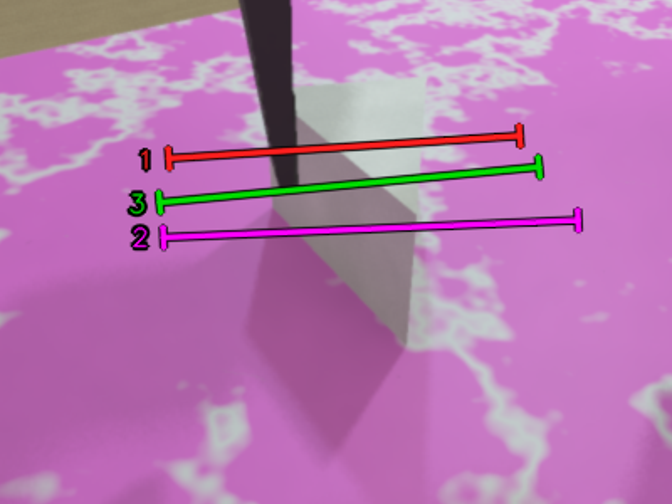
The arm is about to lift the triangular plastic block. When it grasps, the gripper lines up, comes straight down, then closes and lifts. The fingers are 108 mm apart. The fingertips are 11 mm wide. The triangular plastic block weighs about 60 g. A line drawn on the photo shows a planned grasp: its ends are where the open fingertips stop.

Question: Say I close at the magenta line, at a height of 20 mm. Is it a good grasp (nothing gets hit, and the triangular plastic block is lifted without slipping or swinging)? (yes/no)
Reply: yes
